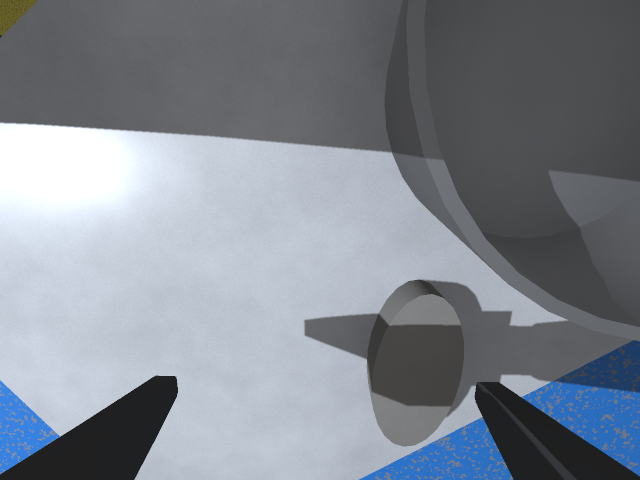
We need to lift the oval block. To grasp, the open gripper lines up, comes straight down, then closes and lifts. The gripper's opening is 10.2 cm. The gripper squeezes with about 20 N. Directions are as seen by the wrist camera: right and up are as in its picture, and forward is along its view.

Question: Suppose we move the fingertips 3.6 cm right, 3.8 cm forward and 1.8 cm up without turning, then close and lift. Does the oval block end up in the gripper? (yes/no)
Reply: yes
